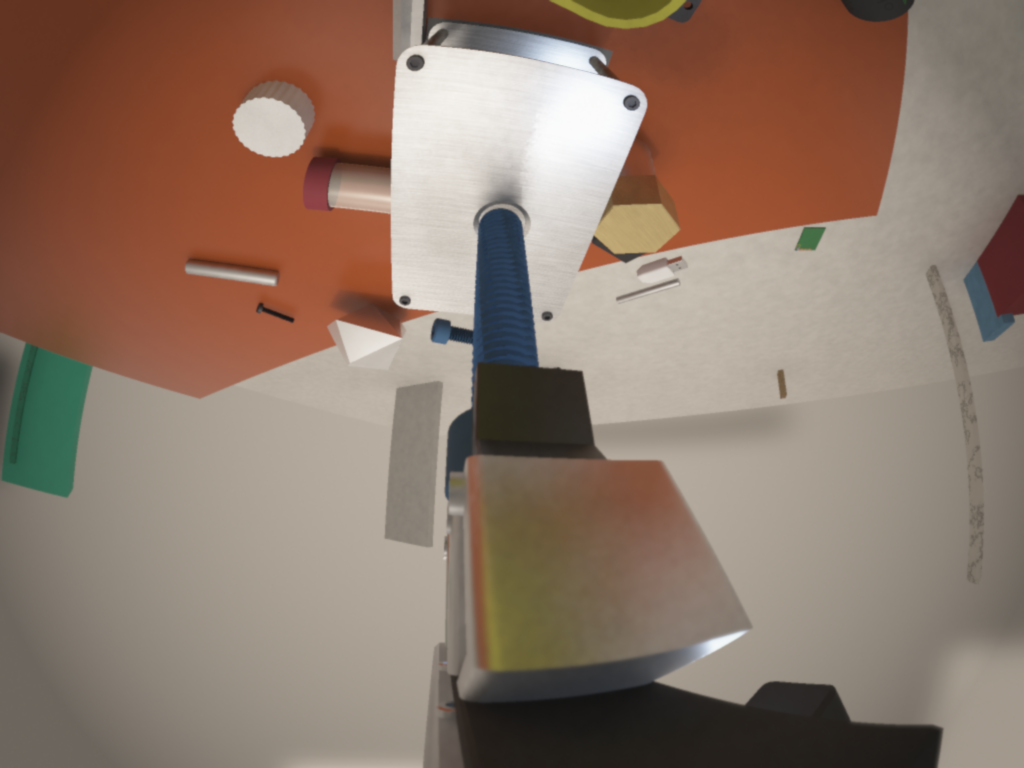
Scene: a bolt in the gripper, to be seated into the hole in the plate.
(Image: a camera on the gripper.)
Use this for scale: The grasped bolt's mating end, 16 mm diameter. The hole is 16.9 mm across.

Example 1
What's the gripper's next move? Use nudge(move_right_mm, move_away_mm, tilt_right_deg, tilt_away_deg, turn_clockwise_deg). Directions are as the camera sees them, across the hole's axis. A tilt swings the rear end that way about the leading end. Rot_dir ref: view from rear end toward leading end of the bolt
nudge(0.6, 0.6, -1, 7, 0)
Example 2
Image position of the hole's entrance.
(502, 224)
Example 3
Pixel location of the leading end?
(500, 226)
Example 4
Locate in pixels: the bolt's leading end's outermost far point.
(500, 243)
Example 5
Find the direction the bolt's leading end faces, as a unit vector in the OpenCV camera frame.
[-0.04, -0.78, 0.63]
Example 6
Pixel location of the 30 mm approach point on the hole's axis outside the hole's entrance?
(502, 280)
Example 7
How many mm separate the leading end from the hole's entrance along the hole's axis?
2.0 mm
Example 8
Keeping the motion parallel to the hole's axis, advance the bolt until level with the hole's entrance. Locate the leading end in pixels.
(500, 223)
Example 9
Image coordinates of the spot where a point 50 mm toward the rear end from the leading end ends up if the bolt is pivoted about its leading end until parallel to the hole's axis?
(500, 333)
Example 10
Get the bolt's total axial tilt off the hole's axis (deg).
7°
